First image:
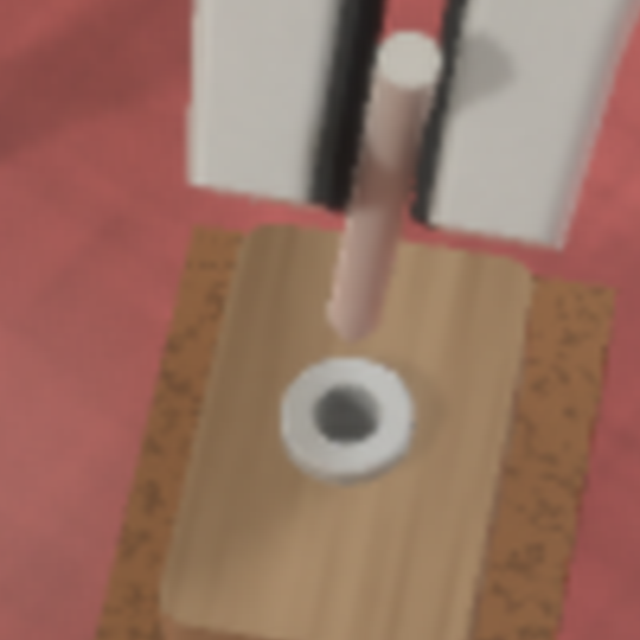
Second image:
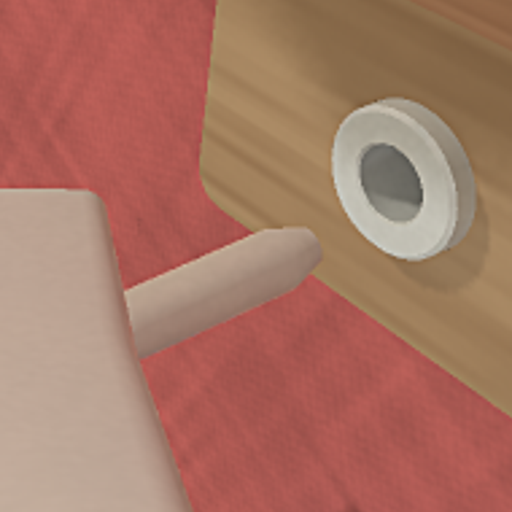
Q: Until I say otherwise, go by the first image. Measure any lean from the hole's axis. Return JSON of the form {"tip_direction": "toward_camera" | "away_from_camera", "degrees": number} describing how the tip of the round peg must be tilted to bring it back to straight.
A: {"tip_direction": "toward_camera", "degrees": 7}

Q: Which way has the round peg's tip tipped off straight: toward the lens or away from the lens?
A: Away from the lens, by 7°.

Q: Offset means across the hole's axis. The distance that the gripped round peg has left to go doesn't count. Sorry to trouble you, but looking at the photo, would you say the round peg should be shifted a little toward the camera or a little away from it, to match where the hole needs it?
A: toward

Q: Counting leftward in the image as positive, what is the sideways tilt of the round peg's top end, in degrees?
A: -6°

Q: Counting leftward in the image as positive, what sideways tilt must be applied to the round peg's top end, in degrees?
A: 6°

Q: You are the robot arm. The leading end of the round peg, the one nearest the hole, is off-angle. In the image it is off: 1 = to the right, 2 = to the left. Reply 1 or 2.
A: 2
